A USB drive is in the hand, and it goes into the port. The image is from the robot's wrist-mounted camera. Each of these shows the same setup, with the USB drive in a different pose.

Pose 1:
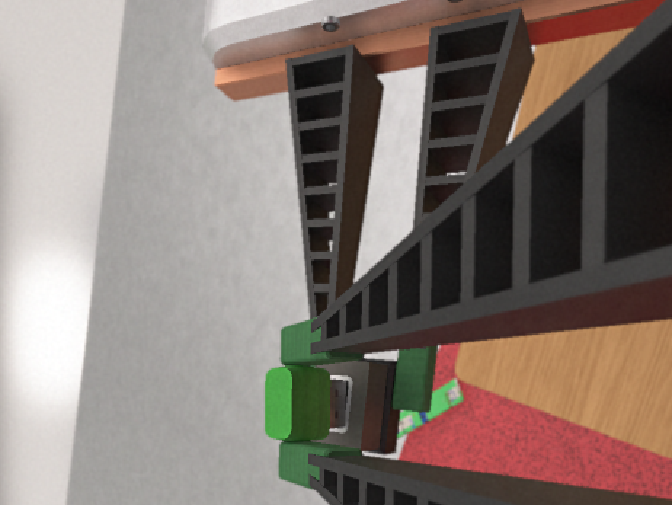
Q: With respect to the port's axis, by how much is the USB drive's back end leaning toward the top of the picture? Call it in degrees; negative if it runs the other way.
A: 0.0
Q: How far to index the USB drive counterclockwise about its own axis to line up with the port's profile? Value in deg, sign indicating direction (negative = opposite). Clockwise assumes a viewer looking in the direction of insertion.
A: -5.6
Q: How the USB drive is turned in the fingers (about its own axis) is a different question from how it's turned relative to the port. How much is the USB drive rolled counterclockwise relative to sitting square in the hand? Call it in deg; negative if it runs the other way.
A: 0.0
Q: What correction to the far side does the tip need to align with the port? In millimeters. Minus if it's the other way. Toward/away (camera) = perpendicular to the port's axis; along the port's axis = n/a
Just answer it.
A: 0.2

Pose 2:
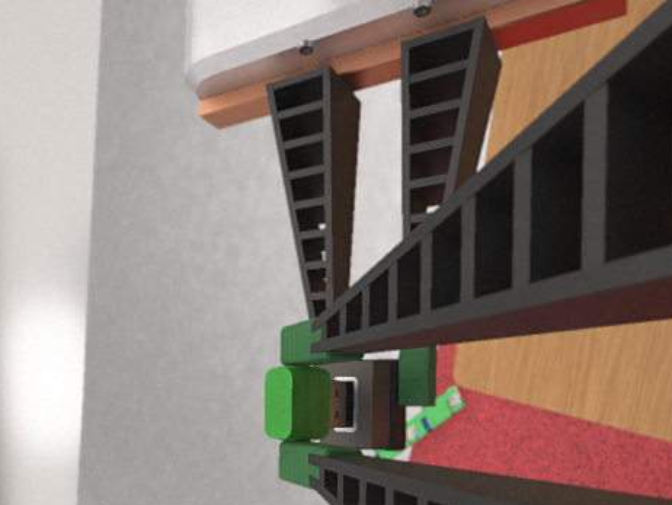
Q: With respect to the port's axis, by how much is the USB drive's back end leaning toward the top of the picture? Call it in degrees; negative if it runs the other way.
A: 0.0
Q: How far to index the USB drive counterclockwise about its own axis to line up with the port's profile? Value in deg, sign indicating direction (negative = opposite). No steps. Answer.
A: 0.0
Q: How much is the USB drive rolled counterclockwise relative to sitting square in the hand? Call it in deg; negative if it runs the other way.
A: 0.0
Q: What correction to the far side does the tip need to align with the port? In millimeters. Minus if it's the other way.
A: 0.0

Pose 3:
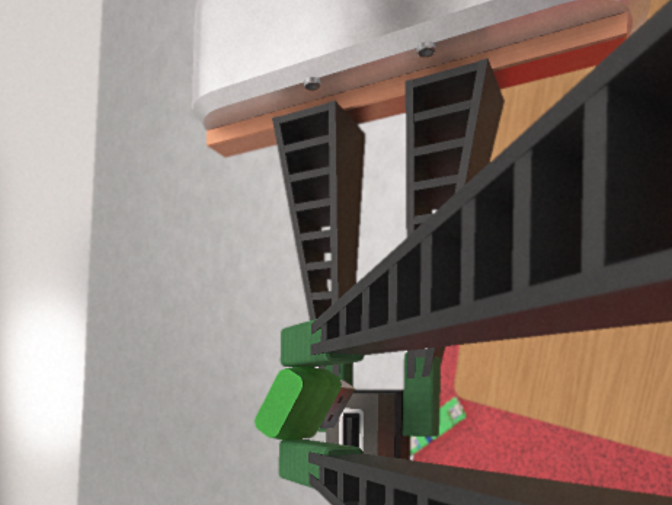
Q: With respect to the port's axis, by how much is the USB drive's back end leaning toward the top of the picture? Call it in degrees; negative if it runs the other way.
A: 0.0
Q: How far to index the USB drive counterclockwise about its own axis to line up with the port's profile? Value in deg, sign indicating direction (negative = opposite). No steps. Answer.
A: 30.2
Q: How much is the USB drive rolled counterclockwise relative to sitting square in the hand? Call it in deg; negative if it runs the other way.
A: -30.2
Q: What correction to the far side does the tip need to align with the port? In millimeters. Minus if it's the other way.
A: 0.5
